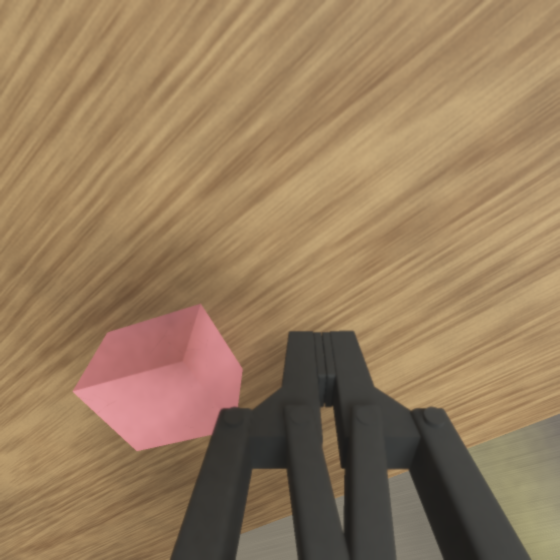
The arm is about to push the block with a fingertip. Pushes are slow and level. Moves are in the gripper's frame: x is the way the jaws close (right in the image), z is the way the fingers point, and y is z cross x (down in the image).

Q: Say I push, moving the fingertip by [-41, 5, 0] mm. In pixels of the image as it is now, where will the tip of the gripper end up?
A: [190, 358]

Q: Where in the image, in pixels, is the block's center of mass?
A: [168, 378]

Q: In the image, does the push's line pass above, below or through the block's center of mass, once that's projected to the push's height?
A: Above it

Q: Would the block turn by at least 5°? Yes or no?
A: Yes

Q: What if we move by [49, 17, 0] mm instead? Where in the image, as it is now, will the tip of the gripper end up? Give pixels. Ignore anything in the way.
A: [464, 383]
